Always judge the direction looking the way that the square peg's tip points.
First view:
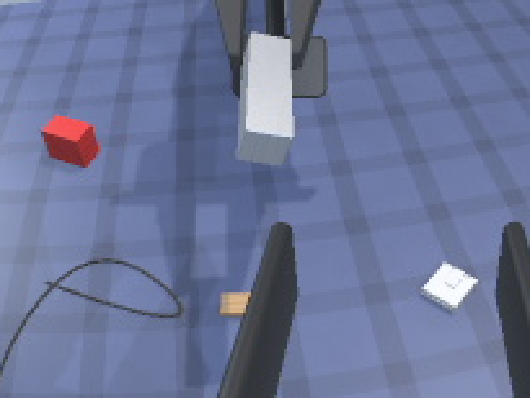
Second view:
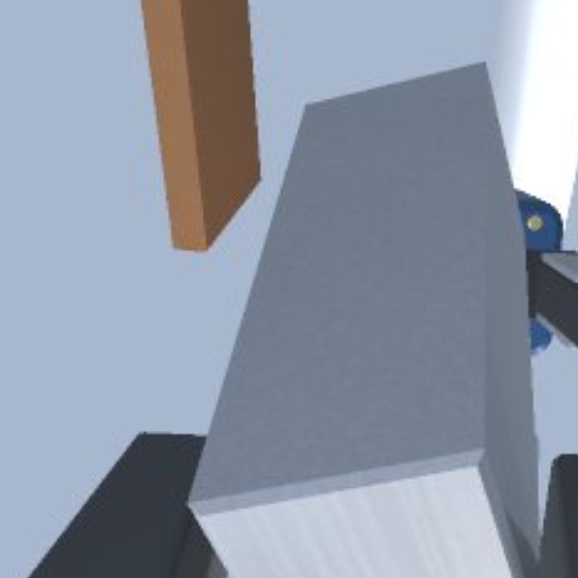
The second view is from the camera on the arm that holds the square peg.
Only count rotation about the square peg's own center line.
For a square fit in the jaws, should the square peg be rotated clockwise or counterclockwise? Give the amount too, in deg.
17 deg clockwise
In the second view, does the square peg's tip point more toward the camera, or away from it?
Away
